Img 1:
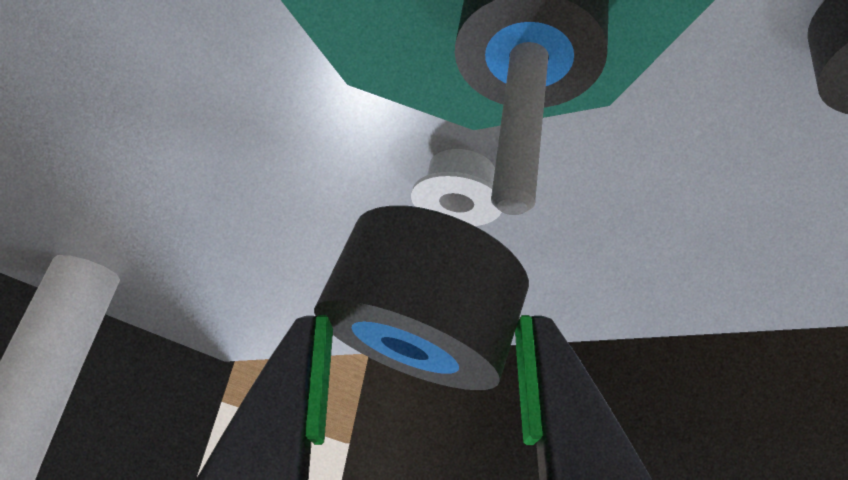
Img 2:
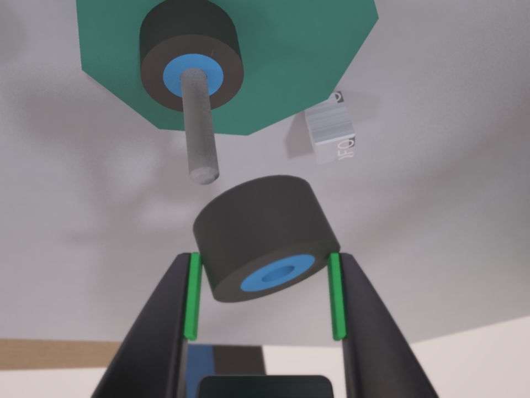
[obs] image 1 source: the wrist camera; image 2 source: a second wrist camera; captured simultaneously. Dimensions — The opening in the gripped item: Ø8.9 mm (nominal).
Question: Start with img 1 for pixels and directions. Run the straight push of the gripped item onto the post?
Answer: No. Swing the gripped item's back end 10.9 degrees right, pivoting on its leading end. Move the gripped item 12.1 mm right. Then push it straight on.

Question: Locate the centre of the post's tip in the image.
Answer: x=512, y=207

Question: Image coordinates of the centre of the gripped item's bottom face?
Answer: x=441, y=256

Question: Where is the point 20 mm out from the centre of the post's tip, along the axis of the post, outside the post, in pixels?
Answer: x=501, y=301

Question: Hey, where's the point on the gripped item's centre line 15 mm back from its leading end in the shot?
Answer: x=412, y=328

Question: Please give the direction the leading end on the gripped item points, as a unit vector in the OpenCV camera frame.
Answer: [0.35, -0.83, 0.44]

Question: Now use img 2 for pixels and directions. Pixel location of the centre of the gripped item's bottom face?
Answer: x=253, y=211

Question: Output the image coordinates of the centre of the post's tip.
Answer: x=204, y=179

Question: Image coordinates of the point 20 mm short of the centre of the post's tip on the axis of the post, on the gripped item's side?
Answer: x=212, y=243

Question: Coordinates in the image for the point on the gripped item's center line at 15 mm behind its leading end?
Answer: x=272, y=260

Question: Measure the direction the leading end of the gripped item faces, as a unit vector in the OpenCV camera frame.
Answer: [-0.35, -0.82, 0.45]

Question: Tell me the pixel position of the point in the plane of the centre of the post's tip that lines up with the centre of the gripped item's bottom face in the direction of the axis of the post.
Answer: x=246, y=172

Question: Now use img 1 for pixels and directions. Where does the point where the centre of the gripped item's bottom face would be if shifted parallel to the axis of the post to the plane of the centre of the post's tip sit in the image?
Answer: x=450, y=200
